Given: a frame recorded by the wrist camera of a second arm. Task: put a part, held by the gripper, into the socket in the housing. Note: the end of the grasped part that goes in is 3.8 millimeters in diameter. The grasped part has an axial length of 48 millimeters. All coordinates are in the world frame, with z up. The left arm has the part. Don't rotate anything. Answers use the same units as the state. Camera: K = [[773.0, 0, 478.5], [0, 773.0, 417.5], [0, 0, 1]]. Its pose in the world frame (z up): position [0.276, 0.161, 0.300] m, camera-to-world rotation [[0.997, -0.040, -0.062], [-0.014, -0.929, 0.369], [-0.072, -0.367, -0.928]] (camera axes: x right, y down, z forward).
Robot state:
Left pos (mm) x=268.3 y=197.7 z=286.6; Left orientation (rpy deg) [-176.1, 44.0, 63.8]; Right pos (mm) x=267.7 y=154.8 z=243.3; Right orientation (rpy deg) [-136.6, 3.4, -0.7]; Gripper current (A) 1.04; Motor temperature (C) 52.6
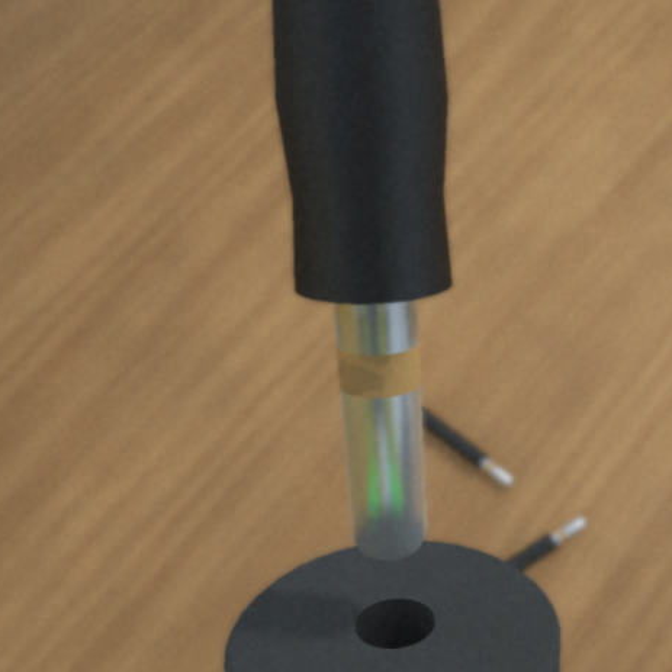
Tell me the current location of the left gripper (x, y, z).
x=268.3 y=197.7 z=286.6
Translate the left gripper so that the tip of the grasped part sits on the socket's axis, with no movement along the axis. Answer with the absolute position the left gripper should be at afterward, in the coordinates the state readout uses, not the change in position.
x=268.3 y=197.7 z=286.6
